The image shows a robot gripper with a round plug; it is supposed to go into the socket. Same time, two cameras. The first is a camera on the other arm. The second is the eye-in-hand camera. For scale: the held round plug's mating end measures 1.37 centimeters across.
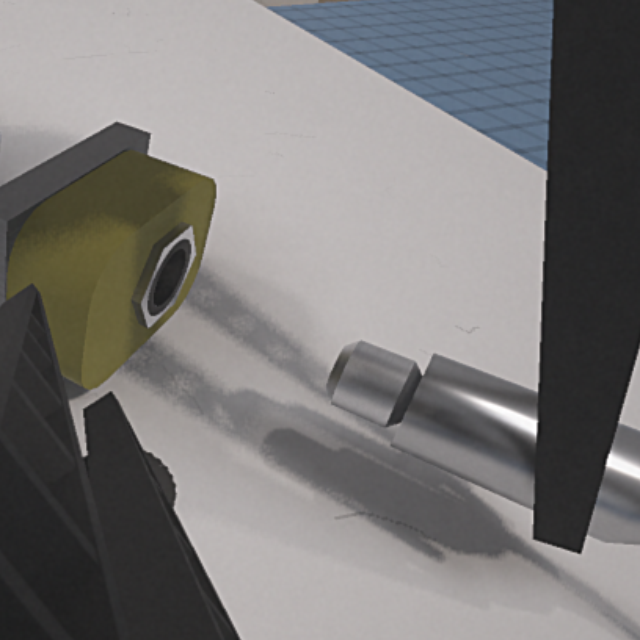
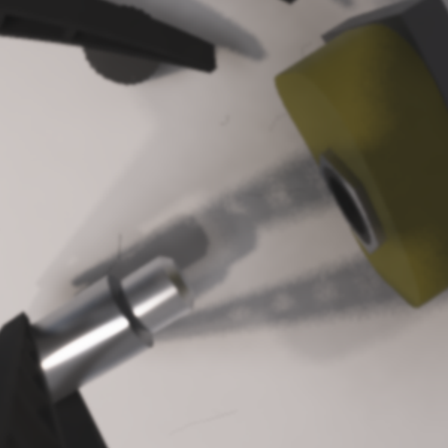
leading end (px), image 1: (335, 367)
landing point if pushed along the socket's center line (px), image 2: (337, 183)

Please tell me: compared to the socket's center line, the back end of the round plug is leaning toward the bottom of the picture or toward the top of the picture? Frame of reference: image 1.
up

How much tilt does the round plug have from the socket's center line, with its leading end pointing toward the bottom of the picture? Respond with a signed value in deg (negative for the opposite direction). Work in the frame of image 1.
+2.2
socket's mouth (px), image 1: (169, 277)

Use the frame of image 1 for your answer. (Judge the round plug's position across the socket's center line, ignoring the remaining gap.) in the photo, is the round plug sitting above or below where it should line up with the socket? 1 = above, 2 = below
2

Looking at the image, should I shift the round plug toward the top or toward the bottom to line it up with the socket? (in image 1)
Shift it toward the top of the image.
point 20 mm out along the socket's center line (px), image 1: (252, 314)
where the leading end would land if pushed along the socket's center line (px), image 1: (157, 286)

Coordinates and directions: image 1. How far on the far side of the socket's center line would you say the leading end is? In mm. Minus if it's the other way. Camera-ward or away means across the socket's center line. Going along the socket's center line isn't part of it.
-4.9

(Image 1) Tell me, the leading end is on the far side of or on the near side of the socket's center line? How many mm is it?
4.9 mm to the near side
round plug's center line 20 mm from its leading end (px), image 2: (109, 324)
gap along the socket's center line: 39.6 mm
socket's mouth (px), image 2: (347, 205)
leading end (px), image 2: (184, 277)
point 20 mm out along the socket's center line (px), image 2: (272, 252)
